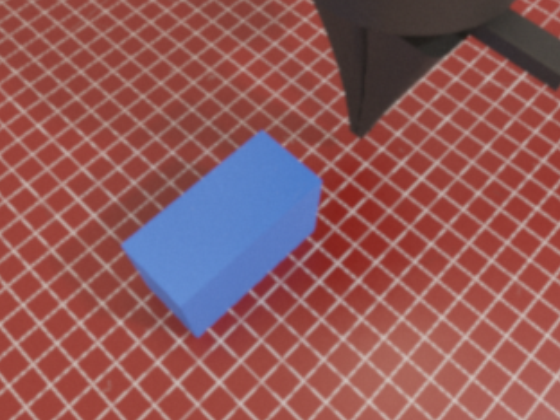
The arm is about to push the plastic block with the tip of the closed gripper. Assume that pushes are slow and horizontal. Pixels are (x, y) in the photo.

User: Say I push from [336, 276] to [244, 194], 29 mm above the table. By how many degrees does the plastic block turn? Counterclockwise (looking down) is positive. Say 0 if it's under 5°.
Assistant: 37
